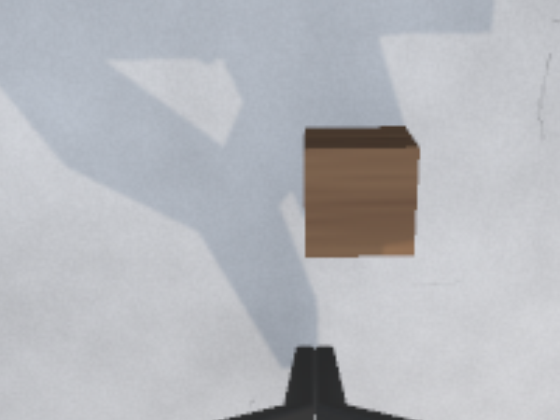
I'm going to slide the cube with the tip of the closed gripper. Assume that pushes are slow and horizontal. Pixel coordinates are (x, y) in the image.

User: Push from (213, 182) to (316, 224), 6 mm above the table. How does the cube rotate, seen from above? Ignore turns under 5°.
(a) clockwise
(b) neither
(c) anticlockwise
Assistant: c
